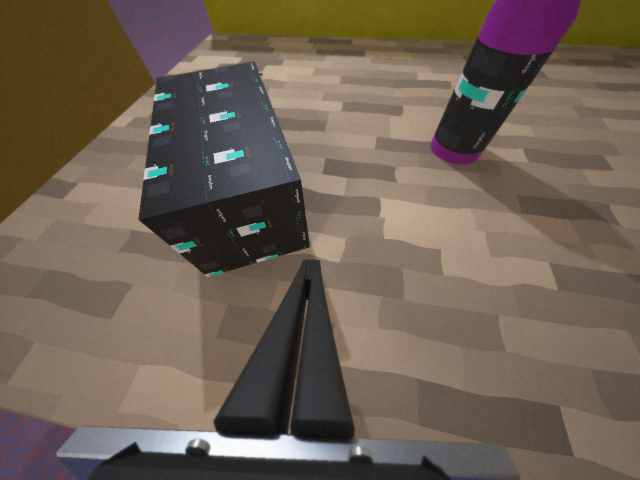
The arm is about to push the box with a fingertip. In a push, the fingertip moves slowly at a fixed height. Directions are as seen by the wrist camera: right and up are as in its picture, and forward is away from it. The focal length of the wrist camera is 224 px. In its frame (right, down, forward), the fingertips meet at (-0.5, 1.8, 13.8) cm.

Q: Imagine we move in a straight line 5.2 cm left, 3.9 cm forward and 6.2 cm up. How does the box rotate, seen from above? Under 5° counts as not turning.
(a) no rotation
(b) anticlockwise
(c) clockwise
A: a

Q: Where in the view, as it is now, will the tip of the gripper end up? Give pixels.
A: (248, 183)
